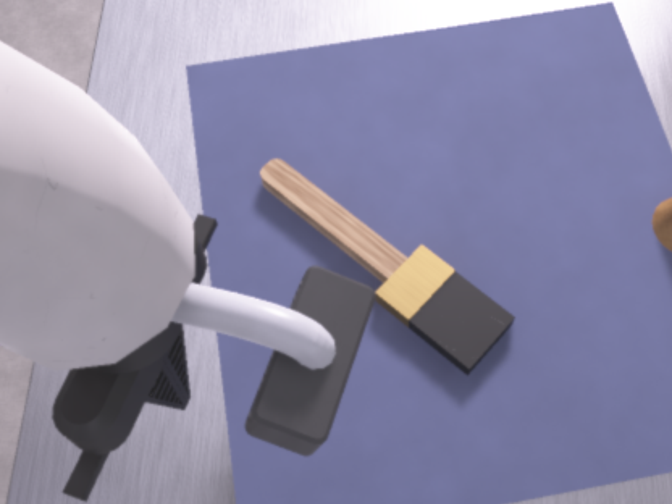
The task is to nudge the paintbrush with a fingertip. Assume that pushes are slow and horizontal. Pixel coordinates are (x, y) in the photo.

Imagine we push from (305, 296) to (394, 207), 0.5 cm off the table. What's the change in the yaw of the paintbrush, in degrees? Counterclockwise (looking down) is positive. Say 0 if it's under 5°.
-31
